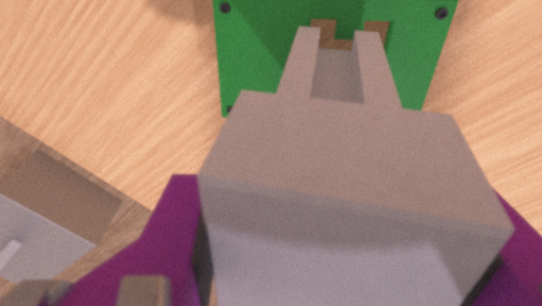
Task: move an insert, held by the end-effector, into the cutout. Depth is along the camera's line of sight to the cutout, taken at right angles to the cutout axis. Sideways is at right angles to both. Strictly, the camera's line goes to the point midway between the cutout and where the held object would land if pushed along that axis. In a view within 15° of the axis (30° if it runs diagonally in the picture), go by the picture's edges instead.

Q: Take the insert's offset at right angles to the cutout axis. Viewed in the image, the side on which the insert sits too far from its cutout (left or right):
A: Left

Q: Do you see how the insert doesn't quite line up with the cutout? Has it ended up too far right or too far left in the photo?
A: It's ended up too far left.

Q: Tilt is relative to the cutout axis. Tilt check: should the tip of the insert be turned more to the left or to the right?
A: left

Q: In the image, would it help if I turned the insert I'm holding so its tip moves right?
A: No
